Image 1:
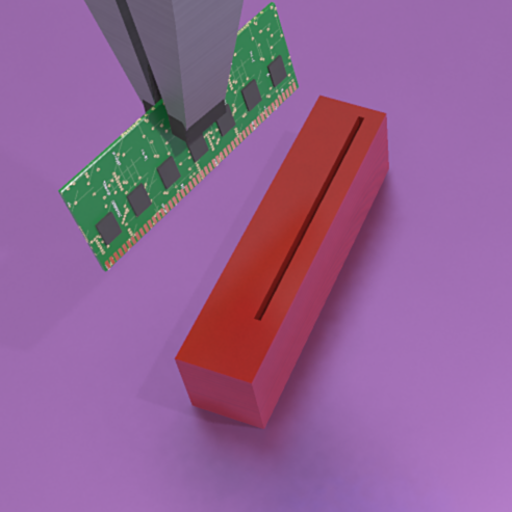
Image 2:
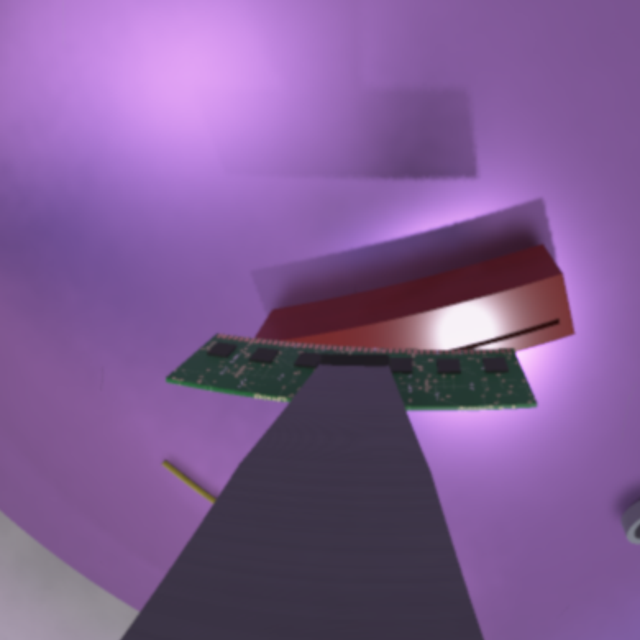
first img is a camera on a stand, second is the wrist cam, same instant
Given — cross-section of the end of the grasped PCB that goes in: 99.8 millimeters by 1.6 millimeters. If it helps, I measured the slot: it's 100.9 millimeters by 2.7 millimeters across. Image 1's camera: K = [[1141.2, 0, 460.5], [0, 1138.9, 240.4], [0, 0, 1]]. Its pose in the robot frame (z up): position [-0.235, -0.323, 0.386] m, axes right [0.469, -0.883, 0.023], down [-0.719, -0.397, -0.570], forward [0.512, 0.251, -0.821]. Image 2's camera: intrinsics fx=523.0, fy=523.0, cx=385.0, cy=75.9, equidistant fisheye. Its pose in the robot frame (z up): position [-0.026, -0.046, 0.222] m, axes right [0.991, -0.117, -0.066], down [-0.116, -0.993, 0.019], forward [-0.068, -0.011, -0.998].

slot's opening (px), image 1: [312, 211]
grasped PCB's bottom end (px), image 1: [206, 173]
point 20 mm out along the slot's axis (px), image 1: [308, 179]
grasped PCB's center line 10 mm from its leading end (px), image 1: [198, 154]
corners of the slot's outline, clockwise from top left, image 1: [357, 118], [363, 120], [262, 317], [255, 315]
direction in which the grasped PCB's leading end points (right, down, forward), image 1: [0.10, 0.63, 0.77]
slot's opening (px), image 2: [437, 354]
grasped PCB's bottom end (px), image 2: [360, 349]
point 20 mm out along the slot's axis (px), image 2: [438, 382]
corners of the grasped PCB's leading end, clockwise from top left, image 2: [224, 334], [505, 347], [505, 352], [224, 338]
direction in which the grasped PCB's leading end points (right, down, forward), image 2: [0.07, 0.12, 0.99]
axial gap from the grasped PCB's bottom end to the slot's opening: 34.0 mm
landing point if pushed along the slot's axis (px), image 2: [370, 305]
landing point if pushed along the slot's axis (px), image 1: [221, 229]

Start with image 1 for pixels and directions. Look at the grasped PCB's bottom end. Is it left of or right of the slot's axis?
left

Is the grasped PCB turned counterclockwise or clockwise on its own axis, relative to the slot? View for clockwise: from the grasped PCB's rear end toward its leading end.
clockwise

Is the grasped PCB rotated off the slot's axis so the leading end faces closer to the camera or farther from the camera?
closer

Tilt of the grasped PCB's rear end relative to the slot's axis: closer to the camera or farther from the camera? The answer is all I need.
farther
